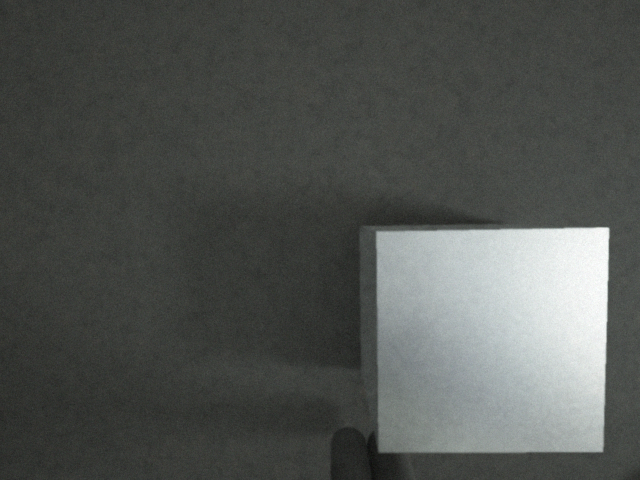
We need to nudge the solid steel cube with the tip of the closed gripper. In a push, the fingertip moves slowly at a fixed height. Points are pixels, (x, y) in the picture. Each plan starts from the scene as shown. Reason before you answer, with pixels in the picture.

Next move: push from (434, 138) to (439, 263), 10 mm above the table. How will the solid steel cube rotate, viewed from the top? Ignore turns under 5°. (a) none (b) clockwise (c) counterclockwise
Center of mass: (455, 315)
The line of the push goes through the center of mass.
That leaves almost no lever to turn it.
Answer: a

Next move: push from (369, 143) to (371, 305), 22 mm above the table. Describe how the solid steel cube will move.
Center of mass: (455, 315)
Looking along the push, its line passes 22 mm right of the center of mass.
Pushing on the right turns it counterclockwise.
Answer: It slides, and turns counterclockwise by about 30° (seen from above).

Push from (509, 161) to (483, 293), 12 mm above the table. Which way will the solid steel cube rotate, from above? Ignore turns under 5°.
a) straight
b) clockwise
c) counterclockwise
Center of mass: (455, 315)
Looking along the push, its line passes 11 mm left of the center of mass.
Pushing on the left turns it clockwise.
Answer: b

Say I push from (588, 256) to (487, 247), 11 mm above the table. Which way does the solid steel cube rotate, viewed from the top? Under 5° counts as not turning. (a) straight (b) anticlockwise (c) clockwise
Center of mass: (455, 315)
Looking along the push, its line passes 18 mm right of the center of mass.
Pushing on the right turns it counterclockwise.
Answer: b

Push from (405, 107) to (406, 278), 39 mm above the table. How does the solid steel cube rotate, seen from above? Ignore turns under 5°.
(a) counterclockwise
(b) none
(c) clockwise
Center of mass: (455, 315)
Looking along the push, its line passes 16 mm right of the center of mass.
Pushing on the right turns it counterclockwise.
Answer: a
